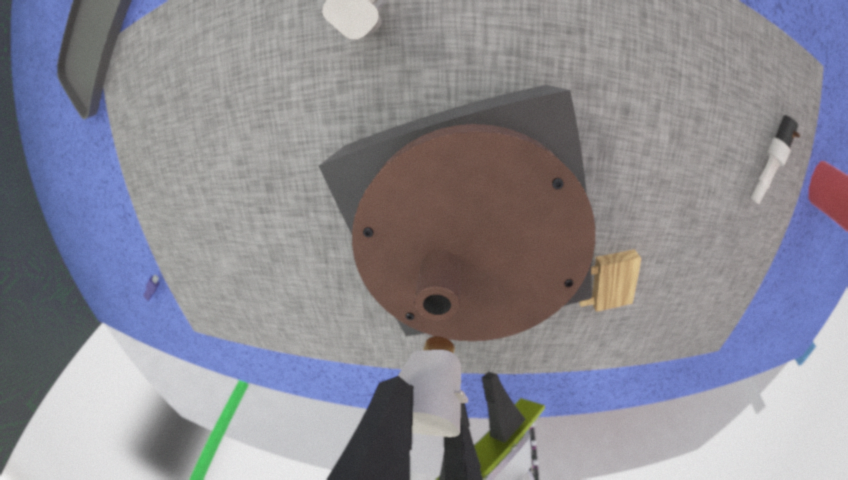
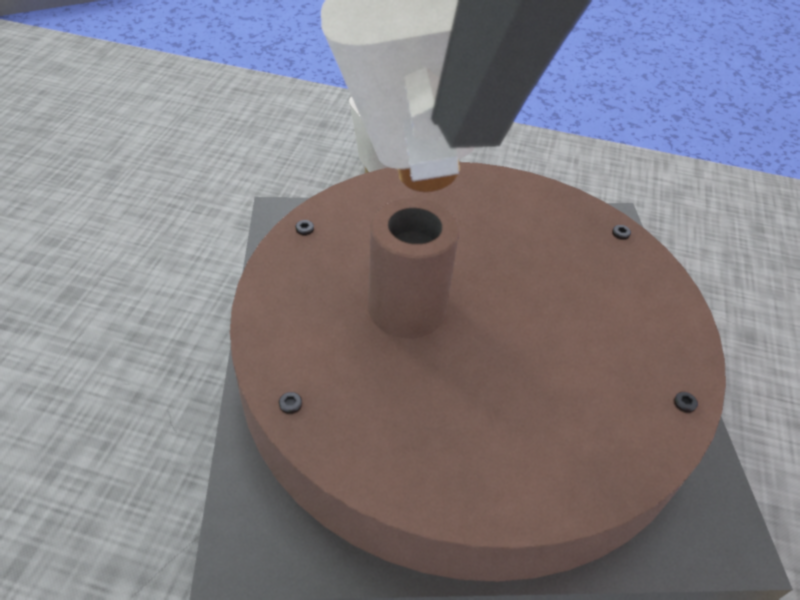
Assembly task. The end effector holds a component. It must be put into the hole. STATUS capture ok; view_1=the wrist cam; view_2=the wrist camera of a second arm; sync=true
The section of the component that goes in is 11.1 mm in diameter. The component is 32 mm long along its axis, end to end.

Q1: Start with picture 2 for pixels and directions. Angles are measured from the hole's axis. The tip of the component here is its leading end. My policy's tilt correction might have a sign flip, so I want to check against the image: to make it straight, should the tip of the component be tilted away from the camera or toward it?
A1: The tip should be tilted toward the camera.
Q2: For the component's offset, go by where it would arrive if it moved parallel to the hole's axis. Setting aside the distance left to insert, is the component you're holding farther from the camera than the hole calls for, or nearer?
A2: Nearer
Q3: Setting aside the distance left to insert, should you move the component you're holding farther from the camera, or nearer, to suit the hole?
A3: Farther
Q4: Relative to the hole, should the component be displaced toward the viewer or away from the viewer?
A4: Away from the viewer
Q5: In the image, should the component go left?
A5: Yes
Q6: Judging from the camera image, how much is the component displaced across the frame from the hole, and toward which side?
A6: 1.7 mm toward the right
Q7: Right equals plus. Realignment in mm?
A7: -1.7 mm
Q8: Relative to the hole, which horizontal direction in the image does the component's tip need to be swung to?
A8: Left
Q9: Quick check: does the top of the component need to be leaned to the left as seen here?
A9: No.
